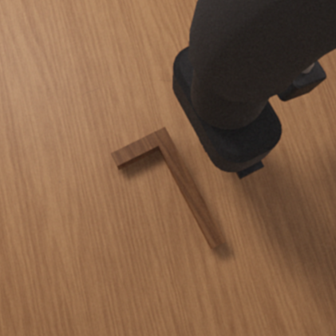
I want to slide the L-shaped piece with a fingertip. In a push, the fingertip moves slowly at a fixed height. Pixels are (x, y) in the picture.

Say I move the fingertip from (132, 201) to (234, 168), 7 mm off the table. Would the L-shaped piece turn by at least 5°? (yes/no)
yes

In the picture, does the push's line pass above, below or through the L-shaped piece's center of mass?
Below it

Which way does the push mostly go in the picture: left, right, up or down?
right
